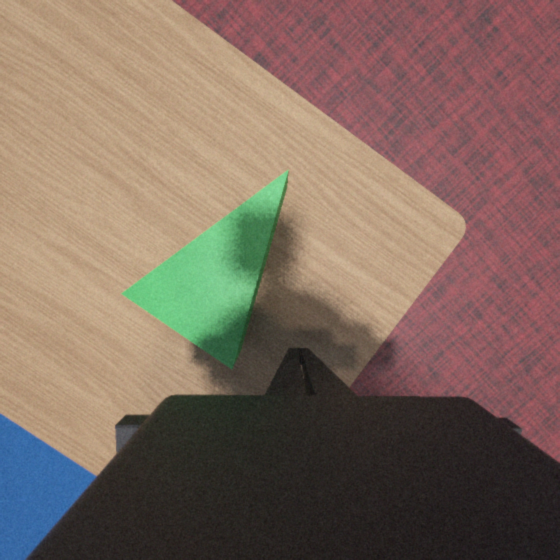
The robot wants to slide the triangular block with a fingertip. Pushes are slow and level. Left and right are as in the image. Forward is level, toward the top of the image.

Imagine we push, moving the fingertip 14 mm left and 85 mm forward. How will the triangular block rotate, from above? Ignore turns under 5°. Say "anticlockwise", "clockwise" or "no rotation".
anticlockwise

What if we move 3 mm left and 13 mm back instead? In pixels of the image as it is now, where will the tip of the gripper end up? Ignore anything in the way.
(293, 371)

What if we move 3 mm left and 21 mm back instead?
(292, 384)

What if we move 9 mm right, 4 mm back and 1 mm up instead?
(313, 357)

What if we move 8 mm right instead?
(311, 350)

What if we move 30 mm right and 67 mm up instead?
(397, 418)

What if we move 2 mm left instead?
(294, 350)
